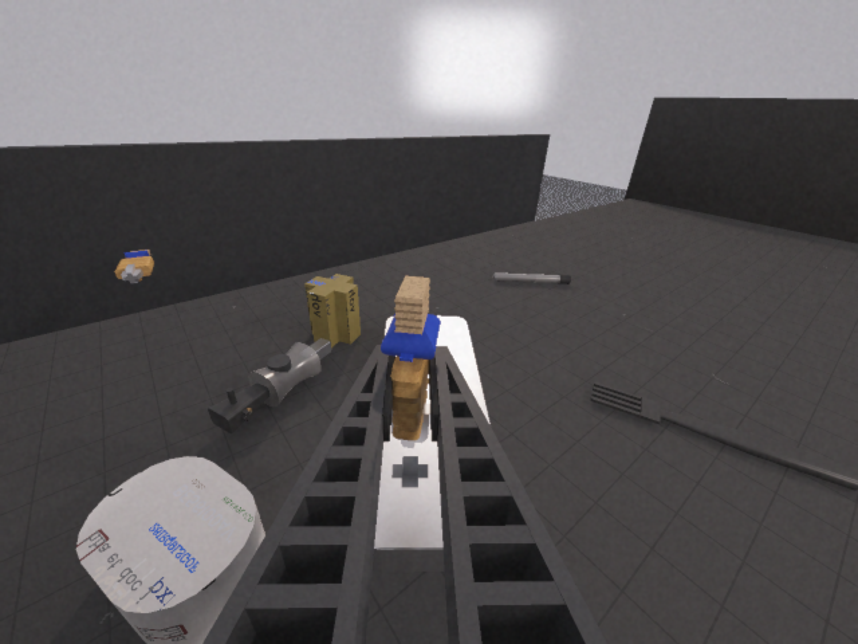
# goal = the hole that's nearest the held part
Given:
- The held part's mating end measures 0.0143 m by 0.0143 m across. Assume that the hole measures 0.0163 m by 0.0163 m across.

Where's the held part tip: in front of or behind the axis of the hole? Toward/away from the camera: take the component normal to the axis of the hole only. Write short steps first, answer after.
Bottom at (410, 437), hole at (410, 471)
Gap along the axis ≈ 27.8 mm
Pushed straight in, it lands at (410, 482)
Its miss has a component of 11.5 px toward the viewer
Scale that way ≈ 2.01 px/mm
Offset = 11.5 / 2.01 = 5.7 mm
Answer: in front
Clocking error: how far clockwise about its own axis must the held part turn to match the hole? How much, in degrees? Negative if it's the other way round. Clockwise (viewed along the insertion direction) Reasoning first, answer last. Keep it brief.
Across its bottom, its midline runs from (398, 436) to (423, 439)
Matched to the hole, that would run from (398, 437) to (423, 437)
So it's rolled about 9° clockwise
Answer: -9
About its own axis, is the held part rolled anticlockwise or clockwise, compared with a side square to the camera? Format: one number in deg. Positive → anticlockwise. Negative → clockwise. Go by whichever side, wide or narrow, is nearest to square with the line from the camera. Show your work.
Across its bottom, its midline runs from (398, 436) to (423, 439)
Square to the camera, that would run from (398, 437) to (423, 437)
So it's rolled about 9° clockwise
Answer: -9
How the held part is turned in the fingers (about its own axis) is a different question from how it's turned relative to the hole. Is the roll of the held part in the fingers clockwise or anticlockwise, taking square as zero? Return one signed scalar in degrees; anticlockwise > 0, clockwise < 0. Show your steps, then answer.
Across its bottom, its midline runs from (398, 436) to (423, 439)
Square in the fingers, that would run from (398, 437) to (423, 437)
So it's rolled about 9° clockwise
Answer: -9
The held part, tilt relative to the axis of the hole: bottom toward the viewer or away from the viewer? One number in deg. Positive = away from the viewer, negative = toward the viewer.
0
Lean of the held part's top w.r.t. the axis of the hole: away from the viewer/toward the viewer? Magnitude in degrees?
0°
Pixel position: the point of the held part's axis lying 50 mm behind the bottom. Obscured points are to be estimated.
(412, 331)
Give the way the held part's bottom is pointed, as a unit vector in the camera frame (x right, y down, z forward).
[-0.03, 0.87, 0.50]
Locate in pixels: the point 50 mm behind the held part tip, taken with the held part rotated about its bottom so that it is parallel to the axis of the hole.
(412, 331)
